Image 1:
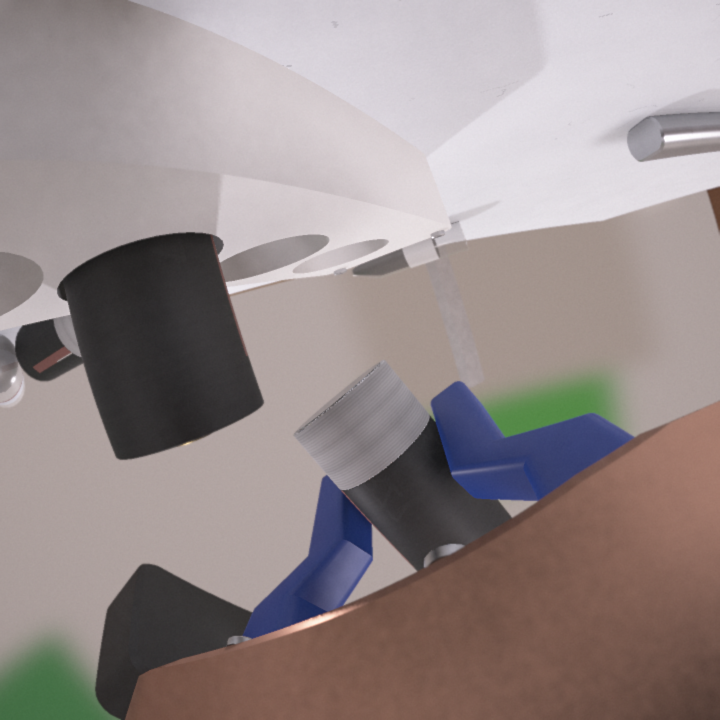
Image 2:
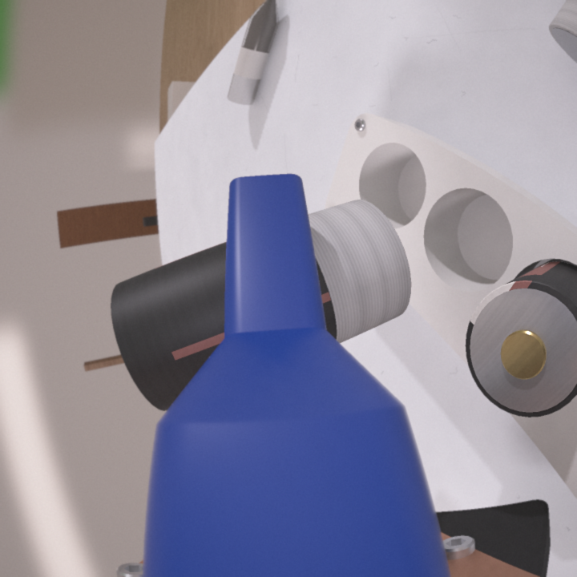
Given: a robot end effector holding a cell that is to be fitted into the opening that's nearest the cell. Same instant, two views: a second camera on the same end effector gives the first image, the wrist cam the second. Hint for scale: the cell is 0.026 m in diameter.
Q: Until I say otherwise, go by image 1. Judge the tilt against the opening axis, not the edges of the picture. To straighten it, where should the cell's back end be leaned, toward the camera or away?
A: It should be leaned away from the camera.

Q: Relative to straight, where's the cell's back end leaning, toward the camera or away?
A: It's leaning toward the camera.

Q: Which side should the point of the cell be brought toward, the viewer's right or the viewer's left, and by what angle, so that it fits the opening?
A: The viewer's right, 21°

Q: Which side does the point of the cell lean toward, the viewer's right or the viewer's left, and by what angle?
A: The viewer's left, 21°

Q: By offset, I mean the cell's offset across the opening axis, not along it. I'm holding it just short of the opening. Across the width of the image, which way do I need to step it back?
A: To the left.

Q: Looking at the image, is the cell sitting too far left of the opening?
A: No
